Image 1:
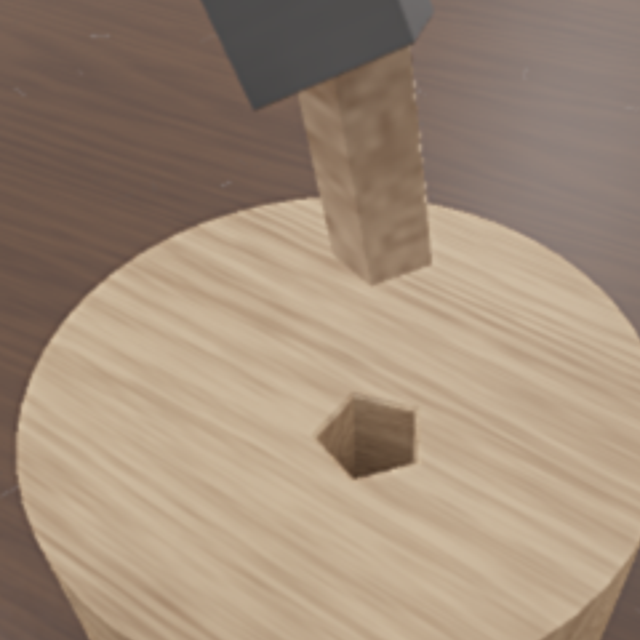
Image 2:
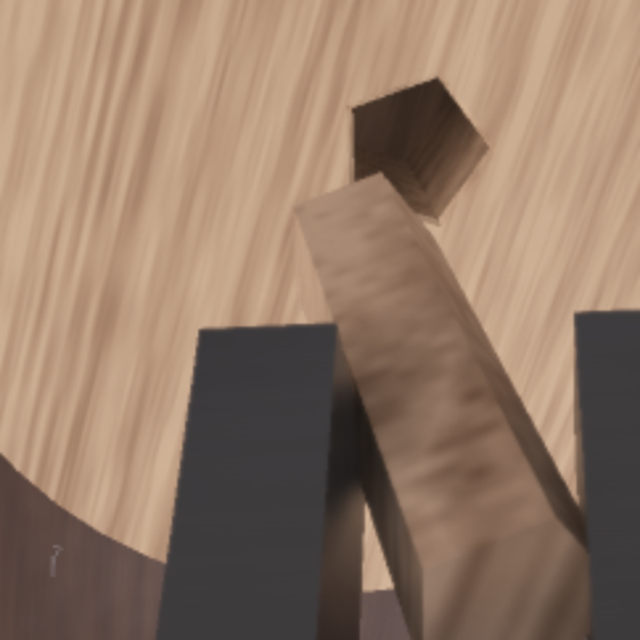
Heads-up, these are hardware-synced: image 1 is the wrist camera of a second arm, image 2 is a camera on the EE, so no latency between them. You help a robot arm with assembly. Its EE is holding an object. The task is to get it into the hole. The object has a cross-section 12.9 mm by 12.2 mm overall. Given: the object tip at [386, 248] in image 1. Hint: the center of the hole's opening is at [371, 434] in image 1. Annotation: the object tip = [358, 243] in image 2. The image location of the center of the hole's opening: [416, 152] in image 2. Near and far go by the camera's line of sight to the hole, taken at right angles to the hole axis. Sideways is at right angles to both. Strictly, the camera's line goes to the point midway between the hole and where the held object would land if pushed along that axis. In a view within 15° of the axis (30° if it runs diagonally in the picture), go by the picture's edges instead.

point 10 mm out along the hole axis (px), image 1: [370, 386]
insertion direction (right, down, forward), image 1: [0.05, 0.60, 0.80]
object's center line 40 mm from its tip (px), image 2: [473, 512]
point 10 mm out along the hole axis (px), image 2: [432, 179]
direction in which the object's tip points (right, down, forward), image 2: [-0.26, -0.55, 0.79]
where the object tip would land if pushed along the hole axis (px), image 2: [328, 162]
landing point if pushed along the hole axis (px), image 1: [384, 387]
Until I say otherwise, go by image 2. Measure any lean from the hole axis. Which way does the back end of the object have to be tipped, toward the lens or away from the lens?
Toward the lens
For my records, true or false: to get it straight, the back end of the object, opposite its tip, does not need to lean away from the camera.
True
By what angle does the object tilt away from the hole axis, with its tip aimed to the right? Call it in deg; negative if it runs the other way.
-1
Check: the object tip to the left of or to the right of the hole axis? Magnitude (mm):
left, 8.6 mm
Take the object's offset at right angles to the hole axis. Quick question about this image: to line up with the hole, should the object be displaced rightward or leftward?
It should be displaced rightward.
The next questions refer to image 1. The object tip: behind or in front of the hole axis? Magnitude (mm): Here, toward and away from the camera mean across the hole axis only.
behind, 8.9 mm
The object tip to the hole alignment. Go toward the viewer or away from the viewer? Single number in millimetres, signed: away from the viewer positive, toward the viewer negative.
-8.9
